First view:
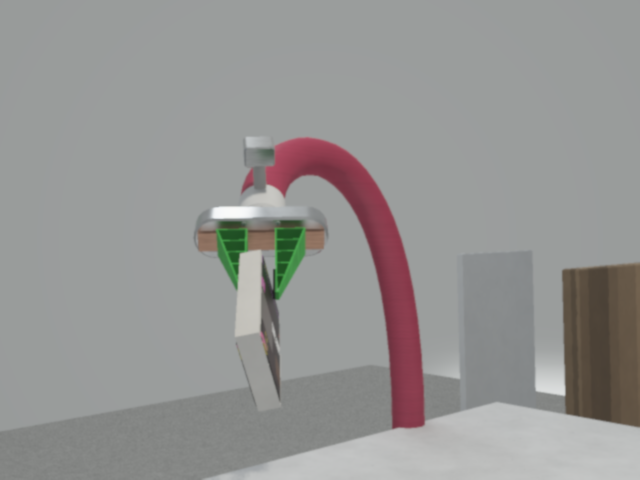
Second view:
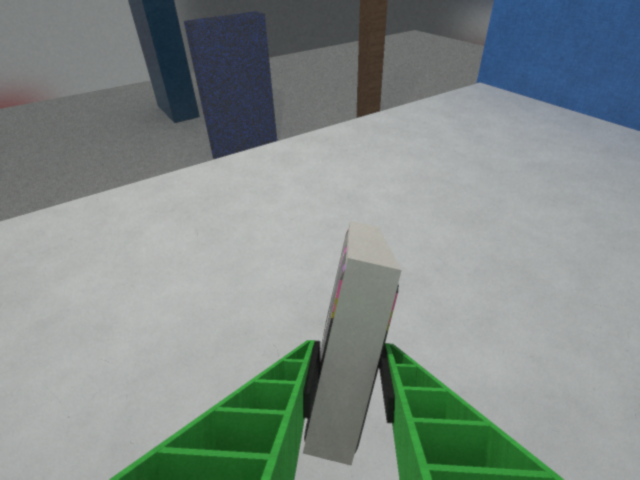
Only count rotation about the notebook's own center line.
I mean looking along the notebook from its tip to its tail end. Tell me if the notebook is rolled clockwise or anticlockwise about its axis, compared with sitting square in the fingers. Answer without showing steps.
anticlockwise
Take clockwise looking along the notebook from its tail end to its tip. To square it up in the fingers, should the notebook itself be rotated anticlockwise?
yes
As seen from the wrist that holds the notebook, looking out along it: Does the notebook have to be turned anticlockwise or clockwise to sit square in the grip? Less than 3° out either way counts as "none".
anticlockwise
